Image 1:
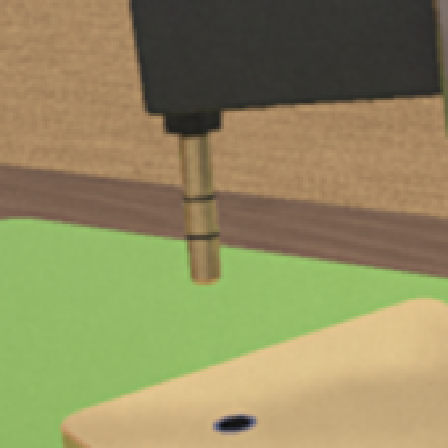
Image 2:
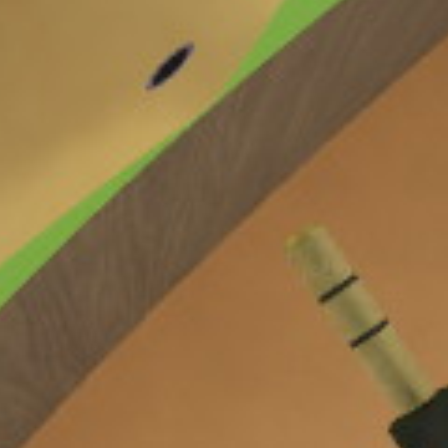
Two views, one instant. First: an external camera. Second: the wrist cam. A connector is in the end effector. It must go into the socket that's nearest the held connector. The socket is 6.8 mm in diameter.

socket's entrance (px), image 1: (235, 423)
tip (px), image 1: (206, 282)
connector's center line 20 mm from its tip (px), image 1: (198, 182)
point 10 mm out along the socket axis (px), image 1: (228, 377)
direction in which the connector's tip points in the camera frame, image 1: [0.08, 0.99, 0.12]
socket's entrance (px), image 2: (170, 66)
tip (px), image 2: (299, 232)
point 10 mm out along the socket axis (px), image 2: (219, 116)
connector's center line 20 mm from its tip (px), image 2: (380, 350)
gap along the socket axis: 29 mm
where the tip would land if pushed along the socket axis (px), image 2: (157, 88)
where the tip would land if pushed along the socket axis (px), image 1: (224, 416)

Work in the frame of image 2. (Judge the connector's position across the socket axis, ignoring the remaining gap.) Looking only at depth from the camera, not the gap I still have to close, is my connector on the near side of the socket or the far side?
It's on the far side.

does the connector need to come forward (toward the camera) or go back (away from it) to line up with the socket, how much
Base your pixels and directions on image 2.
forward, 3 mm

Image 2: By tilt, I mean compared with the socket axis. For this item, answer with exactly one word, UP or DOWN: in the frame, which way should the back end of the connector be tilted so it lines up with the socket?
UP

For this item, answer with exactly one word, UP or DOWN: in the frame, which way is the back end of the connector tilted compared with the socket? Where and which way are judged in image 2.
DOWN

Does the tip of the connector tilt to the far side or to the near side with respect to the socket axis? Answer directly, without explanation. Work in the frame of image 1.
near side

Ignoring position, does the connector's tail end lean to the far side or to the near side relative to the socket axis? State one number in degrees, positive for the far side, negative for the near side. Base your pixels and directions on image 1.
+10

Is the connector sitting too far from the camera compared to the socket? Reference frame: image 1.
Yes

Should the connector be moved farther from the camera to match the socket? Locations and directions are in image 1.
No
